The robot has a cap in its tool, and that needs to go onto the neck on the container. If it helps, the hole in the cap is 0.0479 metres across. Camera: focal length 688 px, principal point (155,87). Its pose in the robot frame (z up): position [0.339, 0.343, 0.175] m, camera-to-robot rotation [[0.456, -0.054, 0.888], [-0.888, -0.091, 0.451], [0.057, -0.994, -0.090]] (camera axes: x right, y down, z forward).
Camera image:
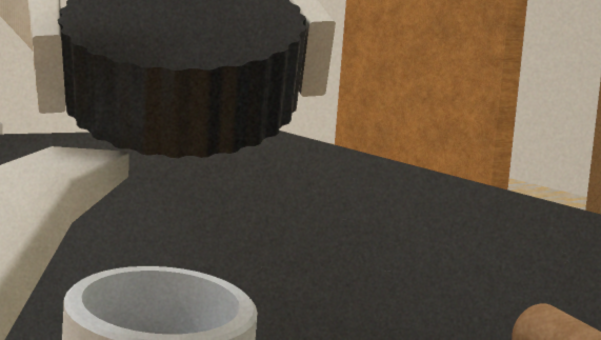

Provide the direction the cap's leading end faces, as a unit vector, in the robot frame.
[0.38, 0.14, -0.91]
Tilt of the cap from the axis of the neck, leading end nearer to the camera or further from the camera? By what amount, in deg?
24° further
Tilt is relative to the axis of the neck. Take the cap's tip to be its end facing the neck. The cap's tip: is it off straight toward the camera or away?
Away, by 24°.
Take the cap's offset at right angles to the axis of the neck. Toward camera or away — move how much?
6.6 mm away from the camera.
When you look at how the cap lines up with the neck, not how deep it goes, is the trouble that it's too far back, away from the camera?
No
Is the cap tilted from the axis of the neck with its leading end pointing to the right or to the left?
Right
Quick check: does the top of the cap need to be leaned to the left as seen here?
No.
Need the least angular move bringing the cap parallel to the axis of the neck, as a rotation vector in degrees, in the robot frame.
[-8, 22, 0]
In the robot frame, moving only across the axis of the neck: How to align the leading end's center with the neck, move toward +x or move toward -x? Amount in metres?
0.0053 m +x
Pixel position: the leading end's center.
(179,91)
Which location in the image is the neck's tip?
(160,298)
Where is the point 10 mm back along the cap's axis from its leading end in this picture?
(180,51)
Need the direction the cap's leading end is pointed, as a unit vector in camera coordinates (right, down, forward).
[0.00, 0.88, 0.48]
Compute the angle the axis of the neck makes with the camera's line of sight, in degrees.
68
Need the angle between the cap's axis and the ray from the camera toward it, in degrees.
61
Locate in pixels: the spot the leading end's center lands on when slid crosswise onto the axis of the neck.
(173,88)
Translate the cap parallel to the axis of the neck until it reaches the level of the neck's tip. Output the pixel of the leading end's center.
(166,310)
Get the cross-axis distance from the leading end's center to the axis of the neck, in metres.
0.0068
